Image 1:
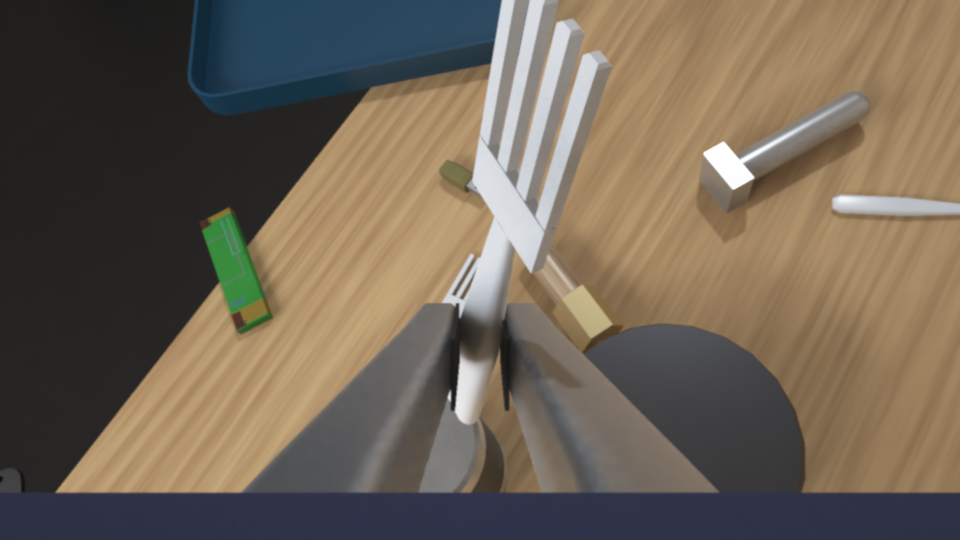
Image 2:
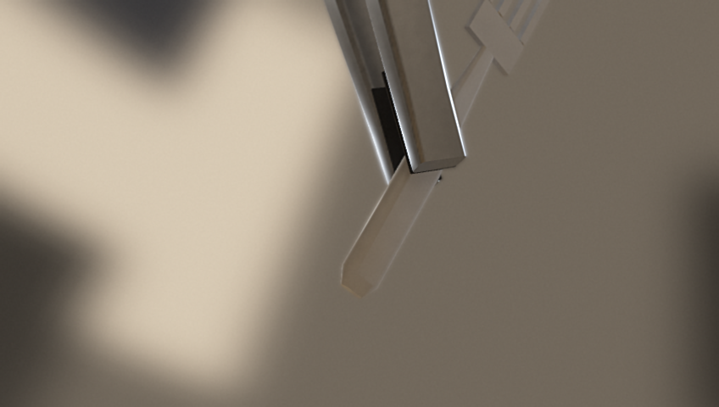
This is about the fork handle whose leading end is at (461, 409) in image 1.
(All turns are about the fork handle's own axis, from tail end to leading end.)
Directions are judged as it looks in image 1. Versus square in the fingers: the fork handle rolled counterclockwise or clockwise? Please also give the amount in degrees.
counterclockwise, 28 degrees
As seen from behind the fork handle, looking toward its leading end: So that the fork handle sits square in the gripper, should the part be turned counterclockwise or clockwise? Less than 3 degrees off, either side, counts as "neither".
clockwise
